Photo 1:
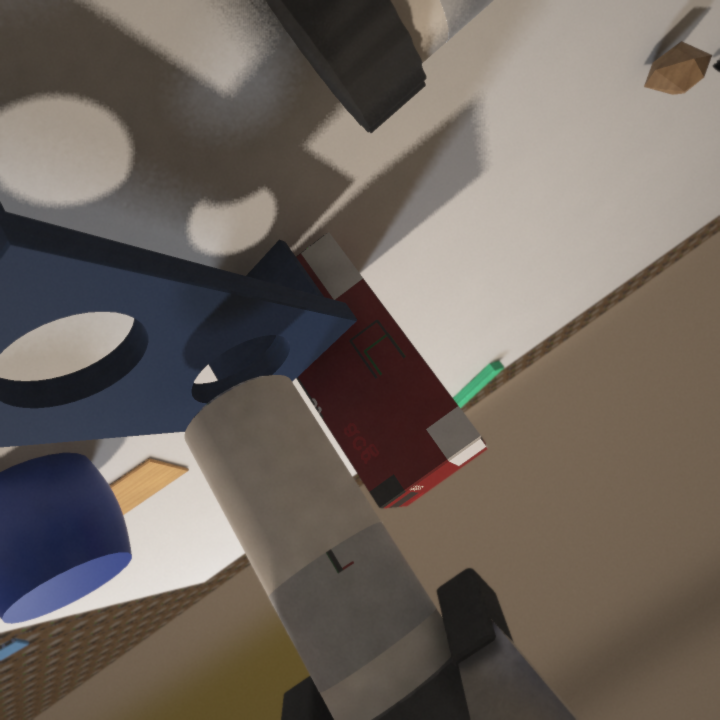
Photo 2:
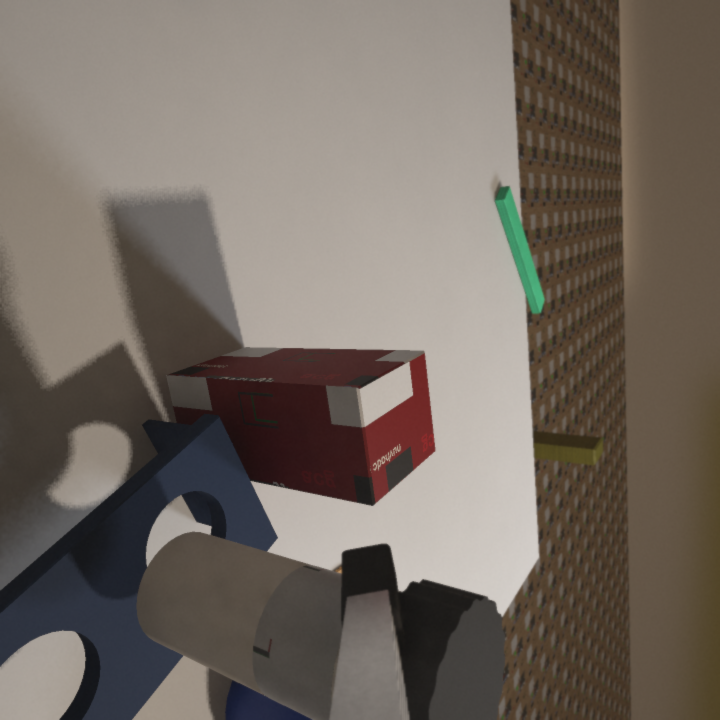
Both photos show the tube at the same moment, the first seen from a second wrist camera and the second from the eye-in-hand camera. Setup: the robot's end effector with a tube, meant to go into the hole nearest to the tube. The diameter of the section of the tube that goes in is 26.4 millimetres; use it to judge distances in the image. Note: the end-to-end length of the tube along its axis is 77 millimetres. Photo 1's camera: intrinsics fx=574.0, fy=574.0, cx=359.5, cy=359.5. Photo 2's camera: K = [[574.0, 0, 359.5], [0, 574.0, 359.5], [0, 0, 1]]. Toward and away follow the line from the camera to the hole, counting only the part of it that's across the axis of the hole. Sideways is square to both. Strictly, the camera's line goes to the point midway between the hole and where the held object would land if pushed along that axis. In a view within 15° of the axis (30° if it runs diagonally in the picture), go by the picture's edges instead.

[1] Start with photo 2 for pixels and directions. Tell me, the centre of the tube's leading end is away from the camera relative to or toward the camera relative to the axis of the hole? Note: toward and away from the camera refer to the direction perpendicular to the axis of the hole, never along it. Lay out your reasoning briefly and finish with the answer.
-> Photo 2: tip at (181, 585), hole at (189, 540)
Photo 1: tip at (238, 408), hole at (242, 370)
Let g be the gap along the axis, d the offset away from photo 2's camera, and s the offset downward in photo 2
s ≈ 10.8 mm
In photo 2 it looks 2.2 mm out along the axis: 0.67 g + 0.74 d - 0.03 s = 2.2
In photo 1 it looks 6.8 mm out along the axis: 0.91 g + 0.37 d - 0.21 s = 6.8
Solving: g = 13.6 mm, d = -8.9 mm
Answer: Toward
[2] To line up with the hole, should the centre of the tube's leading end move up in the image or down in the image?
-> Up
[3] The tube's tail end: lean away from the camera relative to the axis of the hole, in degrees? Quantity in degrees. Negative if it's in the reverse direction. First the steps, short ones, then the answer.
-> If it were straight, the tube would be seen about 43° from end-on
It's seen about 43° from end-on
Its tail end leans 43 - 43 = 0°
Answer: 0
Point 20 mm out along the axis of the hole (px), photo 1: (281, 434)
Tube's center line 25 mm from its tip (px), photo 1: (294, 504)
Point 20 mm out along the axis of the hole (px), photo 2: (239, 556)
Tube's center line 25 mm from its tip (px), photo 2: (253, 613)
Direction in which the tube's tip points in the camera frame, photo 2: [-0.82, -0.03, 0.57]
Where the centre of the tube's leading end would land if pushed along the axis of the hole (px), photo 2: (148, 572)
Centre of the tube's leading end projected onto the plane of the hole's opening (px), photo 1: (211, 361)
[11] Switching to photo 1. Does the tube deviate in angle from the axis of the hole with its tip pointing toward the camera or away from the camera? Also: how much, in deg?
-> 0 degrees
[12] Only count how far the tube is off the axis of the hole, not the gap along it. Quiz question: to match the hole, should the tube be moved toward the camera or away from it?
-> Away from it
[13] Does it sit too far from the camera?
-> No.
